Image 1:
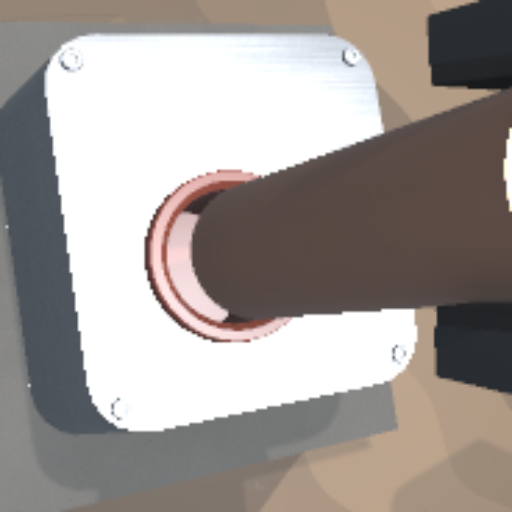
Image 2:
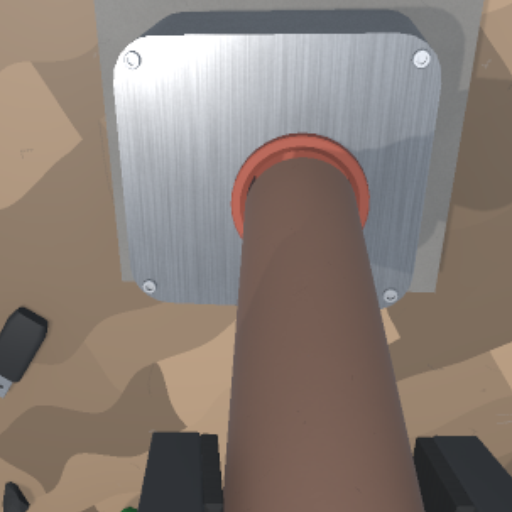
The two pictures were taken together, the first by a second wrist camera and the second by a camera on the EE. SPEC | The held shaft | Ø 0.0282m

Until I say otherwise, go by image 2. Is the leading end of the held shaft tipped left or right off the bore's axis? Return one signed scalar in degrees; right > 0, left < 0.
-3

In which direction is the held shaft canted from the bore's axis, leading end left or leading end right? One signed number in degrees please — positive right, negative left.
-3

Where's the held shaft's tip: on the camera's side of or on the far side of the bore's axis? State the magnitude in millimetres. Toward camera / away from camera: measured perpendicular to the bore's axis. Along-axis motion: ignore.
1.6 mm to the camera's side

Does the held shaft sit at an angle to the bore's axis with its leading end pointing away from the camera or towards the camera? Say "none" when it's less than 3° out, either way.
towards

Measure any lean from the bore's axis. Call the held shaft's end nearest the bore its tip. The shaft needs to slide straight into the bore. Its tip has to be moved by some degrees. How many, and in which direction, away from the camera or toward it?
4 degrees, away from the camera.
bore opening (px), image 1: (237, 254)
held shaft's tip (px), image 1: (259, 250)
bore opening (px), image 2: (299, 206)
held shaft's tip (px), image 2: (300, 211)
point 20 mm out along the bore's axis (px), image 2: (297, 236)
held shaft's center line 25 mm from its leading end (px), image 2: (303, 258)
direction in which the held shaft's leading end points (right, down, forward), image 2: [0.08, -0.60, 0.79]
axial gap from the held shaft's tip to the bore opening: 7.7 mm
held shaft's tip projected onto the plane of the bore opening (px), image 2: (300, 200)
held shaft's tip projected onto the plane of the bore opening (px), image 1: (244, 255)
